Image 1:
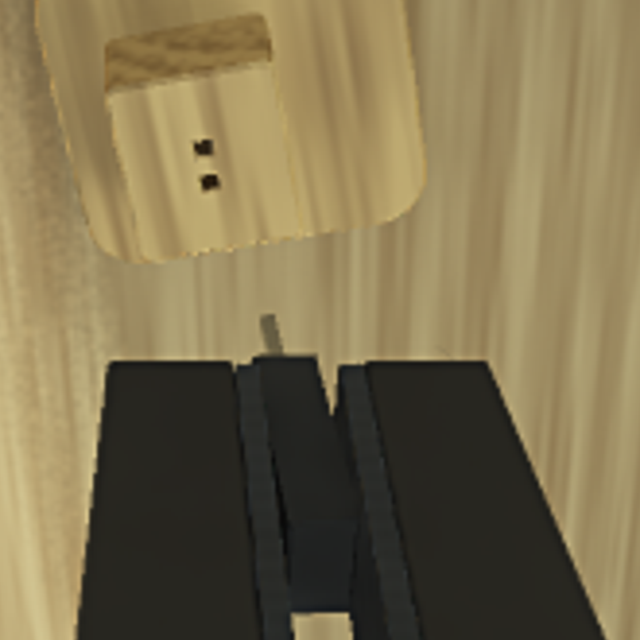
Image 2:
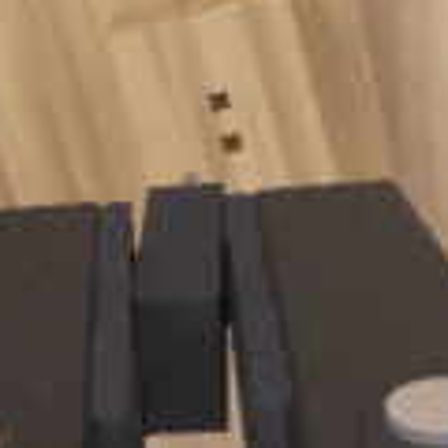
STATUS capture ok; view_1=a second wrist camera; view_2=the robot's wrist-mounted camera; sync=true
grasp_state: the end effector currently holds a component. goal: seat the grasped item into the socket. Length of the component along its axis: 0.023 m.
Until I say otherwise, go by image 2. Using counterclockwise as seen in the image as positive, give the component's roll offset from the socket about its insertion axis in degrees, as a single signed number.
-12
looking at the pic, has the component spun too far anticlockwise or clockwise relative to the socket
clockwise
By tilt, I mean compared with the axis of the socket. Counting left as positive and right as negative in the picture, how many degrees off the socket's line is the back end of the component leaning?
4°
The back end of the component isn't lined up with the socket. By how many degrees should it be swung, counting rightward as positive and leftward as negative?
+4°
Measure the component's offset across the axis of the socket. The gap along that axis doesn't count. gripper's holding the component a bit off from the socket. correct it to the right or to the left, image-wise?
to the right
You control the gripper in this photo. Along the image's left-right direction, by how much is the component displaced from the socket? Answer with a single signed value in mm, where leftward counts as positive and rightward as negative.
+3.2 mm
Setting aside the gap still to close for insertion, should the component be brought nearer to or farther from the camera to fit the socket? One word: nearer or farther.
farther
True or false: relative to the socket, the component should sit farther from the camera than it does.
True
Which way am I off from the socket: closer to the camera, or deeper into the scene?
Closer to the camera.
